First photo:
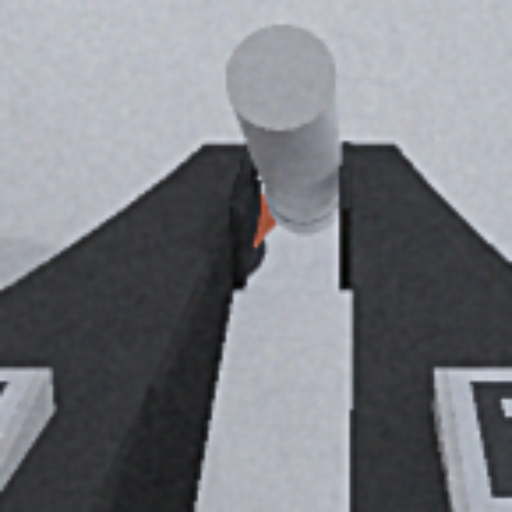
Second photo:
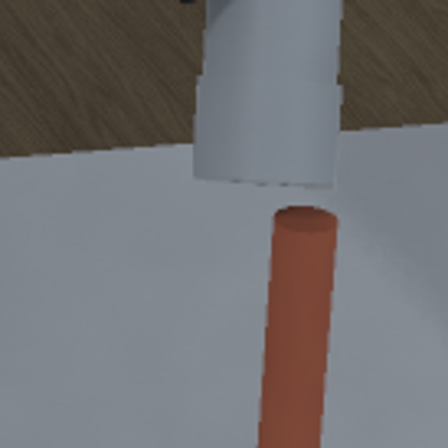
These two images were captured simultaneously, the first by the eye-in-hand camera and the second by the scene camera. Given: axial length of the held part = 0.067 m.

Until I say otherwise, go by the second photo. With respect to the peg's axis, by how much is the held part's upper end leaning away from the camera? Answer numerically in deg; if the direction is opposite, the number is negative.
24
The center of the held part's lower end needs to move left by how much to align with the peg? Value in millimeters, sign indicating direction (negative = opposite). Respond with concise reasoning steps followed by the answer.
Lower end at [263, 184], peg at [305, 219]
Gap along the axis ≈ 2.9 mm
Pushed straight on, it lands at [262, 211]
Its miss has a component of 44.3 px left
Scale that way ≈ 10.34 px/mm
Offset = 44.3 / 10.34 = 4.3 mm
Final answer: -4.3
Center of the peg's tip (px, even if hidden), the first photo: [297, 179]
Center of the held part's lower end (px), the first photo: [306, 196]
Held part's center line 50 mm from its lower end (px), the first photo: [289, 117]
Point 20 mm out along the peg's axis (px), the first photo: [337, 135]
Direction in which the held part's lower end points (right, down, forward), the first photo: [0.00, 0.35, 0.94]
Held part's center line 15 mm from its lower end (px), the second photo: [272, 26]
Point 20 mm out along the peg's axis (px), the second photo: [320, 24]
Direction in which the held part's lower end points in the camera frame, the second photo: [-0.06, 0.99, 0.14]
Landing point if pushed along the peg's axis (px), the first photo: [300, 202]
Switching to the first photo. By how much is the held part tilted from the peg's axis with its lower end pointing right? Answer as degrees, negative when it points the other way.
22
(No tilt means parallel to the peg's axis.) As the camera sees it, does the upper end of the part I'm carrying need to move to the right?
Yes
